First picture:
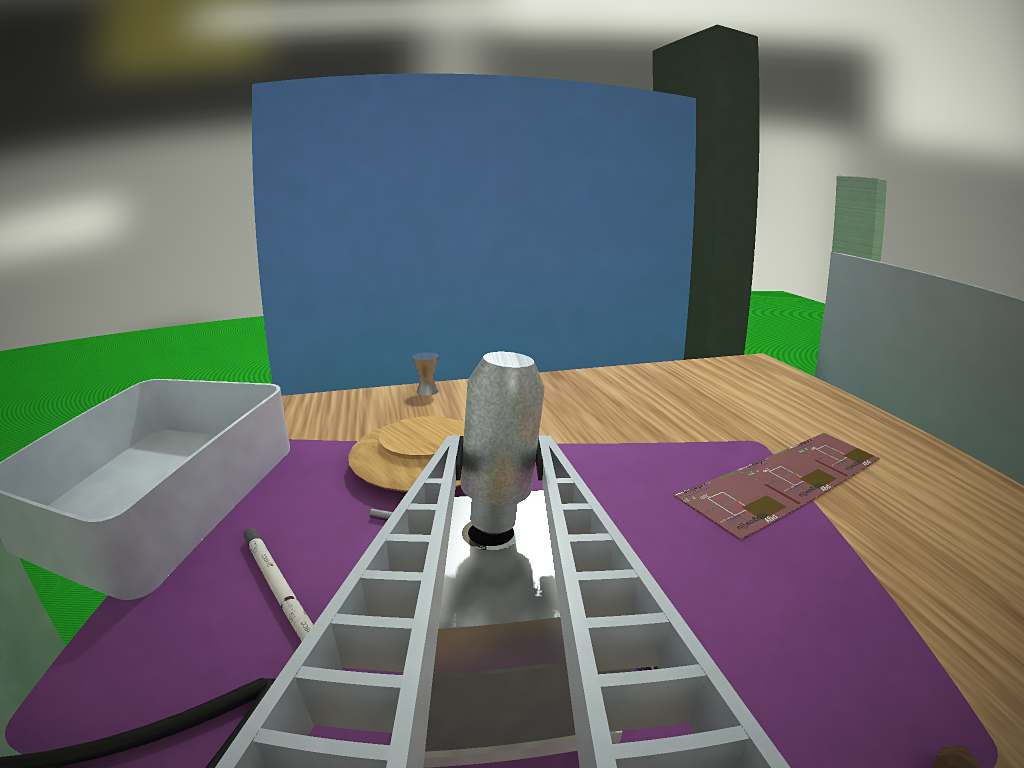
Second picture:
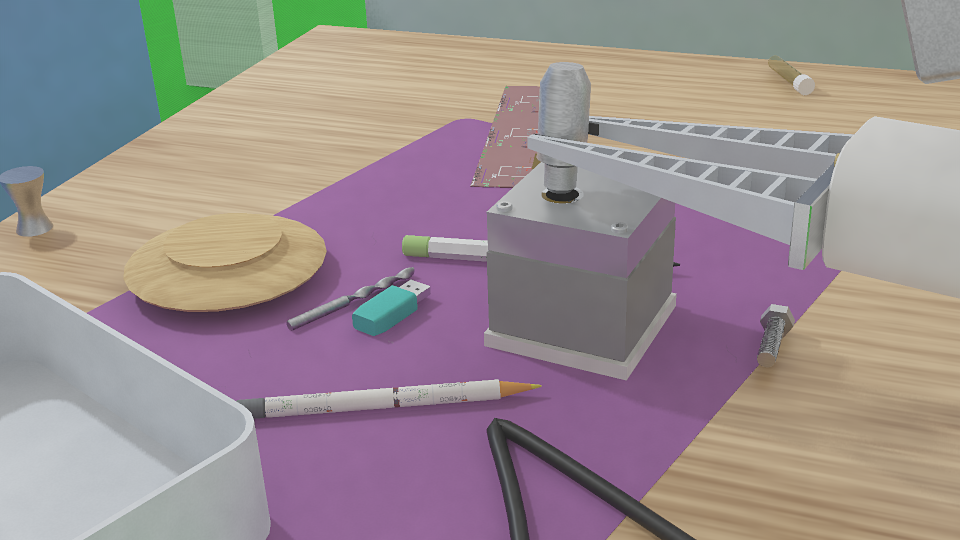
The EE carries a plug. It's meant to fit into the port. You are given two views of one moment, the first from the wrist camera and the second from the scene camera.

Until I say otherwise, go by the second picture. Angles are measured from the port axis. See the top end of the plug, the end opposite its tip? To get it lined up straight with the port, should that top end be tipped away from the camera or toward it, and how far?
Toward the camera, 5 degrees.
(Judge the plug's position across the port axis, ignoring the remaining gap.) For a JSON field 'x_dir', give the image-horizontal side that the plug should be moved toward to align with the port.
right
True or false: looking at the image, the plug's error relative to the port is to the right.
False
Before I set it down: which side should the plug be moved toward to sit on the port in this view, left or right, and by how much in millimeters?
Right, 1.1 millimeters
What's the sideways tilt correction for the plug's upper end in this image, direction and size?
Left, 3°
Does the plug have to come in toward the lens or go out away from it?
in
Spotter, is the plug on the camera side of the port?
No
